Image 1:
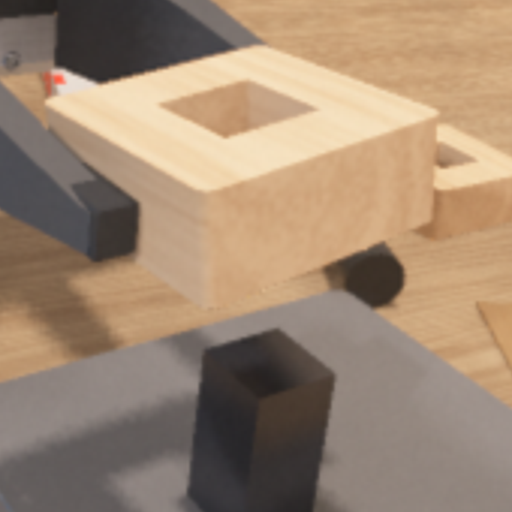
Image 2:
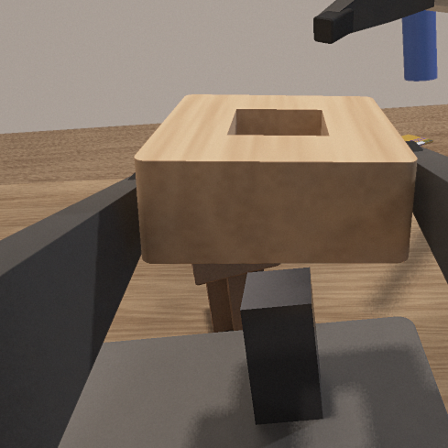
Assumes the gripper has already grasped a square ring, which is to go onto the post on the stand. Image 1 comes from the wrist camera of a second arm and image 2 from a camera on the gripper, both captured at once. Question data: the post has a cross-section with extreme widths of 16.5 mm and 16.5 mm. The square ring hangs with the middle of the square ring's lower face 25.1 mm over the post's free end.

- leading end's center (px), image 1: x=239, y=211
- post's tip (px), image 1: x=269, y=361
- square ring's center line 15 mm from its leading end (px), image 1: x=237, y=128
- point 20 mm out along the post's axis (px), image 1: x=284, y=258
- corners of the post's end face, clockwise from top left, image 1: x=203, y=349, x=278, y=327, x=336, y=373, x=259, y=399
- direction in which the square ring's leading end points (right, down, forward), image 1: [0.02, 0.92, 0.39]
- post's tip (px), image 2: x=277, y=287
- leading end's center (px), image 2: x=278, y=204
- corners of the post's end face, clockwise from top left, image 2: x=247, y=272, x=310, y=267, x=311, y=303, x=240, y=310
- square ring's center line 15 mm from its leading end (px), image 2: x=278, y=138
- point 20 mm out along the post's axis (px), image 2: x=268, y=211
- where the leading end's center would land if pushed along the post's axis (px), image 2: x=289, y=308
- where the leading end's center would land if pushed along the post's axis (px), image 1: x=223, y=339
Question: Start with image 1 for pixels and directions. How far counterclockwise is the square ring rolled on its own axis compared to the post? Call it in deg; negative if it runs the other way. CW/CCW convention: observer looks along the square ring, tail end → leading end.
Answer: 2
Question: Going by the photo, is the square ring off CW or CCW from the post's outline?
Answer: It's off 2° CCW.
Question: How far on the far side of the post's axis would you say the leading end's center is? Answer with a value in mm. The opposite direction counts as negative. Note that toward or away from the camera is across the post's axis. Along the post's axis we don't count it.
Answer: 5.0
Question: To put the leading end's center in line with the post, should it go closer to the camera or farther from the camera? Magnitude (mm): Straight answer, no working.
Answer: closer, 5.0 mm
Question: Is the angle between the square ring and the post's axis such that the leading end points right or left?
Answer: right
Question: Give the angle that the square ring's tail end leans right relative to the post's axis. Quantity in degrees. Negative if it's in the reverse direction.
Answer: -7
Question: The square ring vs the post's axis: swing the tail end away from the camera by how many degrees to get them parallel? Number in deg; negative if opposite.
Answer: 1
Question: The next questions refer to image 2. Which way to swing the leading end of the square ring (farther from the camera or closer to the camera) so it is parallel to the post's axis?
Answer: closer
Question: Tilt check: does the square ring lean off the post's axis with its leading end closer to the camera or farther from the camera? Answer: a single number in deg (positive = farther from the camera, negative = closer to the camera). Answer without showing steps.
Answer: 4
